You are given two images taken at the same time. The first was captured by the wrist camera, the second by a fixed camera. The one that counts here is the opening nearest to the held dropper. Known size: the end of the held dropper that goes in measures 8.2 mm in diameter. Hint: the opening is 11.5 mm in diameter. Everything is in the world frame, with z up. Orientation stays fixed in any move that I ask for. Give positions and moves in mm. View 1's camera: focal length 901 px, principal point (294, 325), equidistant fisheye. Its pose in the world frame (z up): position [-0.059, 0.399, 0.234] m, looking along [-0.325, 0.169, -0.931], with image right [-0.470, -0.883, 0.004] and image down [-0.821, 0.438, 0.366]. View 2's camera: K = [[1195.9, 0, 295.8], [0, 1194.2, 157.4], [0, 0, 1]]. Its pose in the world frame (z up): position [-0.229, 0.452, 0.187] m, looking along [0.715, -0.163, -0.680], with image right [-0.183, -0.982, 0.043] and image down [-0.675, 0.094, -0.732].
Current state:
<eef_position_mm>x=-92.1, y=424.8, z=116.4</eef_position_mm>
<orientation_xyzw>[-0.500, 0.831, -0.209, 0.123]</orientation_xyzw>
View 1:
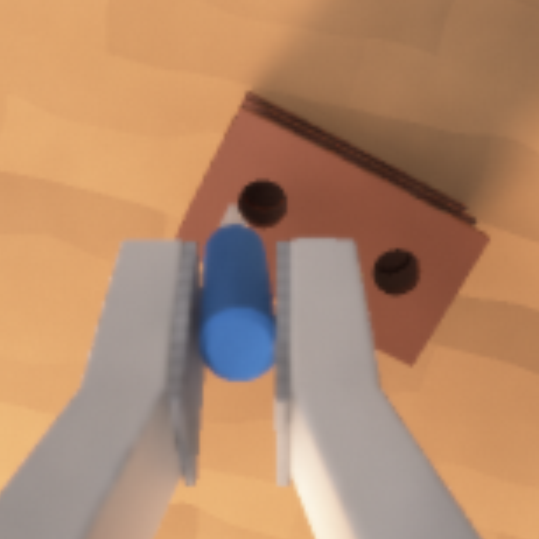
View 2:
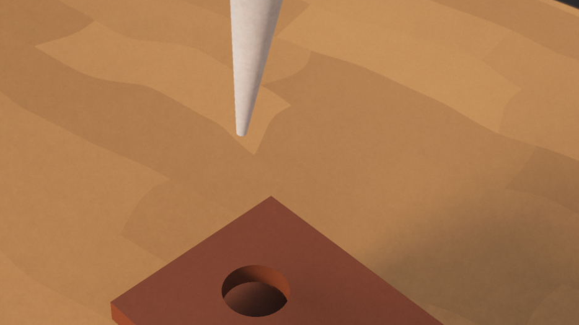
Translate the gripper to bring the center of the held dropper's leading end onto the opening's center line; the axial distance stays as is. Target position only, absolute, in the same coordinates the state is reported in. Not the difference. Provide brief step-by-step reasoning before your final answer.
Now at x=-92.1, y=424.8, z=116.4
Move by x=-7.9, y=-1.5, z=0.0
x: -92.1 - 7.9 = -100.0
y: 424.8 - 1.5 = 423.3
z: 116.4 + 0.0 = 116.4
Answer: x=-100.0, y=423.3, z=116.4
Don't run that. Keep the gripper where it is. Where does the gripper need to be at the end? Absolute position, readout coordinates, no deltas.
x=-92.1, y=424.8, z=116.4
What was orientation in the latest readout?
[-0.500, 0.831, -0.209, 0.123]
